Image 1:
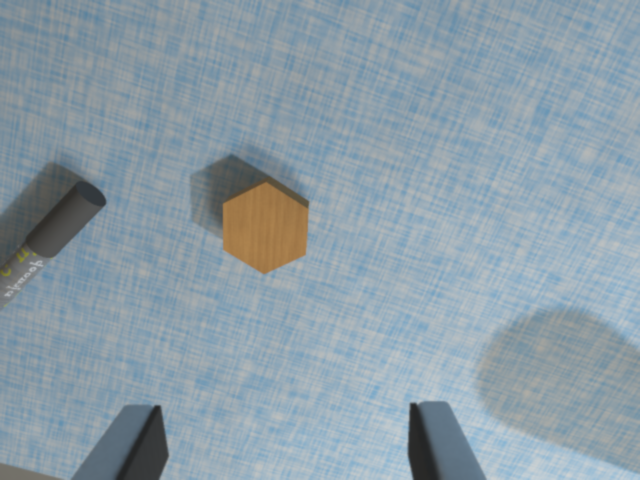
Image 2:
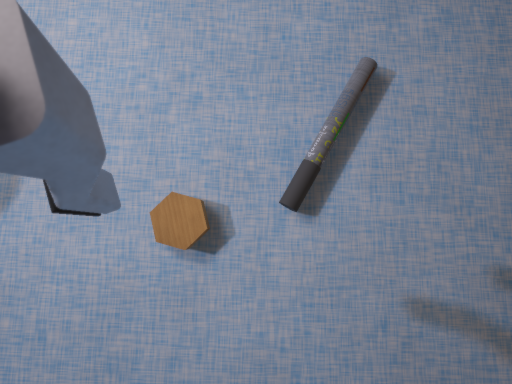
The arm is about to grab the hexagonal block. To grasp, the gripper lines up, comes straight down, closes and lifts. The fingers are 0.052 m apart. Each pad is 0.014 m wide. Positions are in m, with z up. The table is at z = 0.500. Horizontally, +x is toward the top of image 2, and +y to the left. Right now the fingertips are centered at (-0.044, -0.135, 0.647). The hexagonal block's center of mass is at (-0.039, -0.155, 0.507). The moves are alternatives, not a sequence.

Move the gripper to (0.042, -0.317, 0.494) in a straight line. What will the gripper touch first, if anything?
The marker

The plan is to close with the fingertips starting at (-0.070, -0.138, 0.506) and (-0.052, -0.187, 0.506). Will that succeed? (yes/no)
no

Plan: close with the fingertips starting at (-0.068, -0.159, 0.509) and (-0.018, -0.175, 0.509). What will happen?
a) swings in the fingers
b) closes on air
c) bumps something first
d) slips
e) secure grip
e
